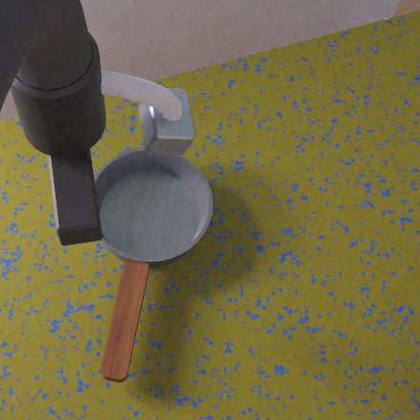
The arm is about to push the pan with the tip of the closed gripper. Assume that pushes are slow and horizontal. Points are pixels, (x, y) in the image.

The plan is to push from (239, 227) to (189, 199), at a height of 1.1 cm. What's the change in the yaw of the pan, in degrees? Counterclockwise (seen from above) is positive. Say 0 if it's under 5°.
18

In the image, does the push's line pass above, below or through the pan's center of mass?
Above it

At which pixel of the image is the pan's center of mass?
(147, 221)

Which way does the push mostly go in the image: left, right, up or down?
left
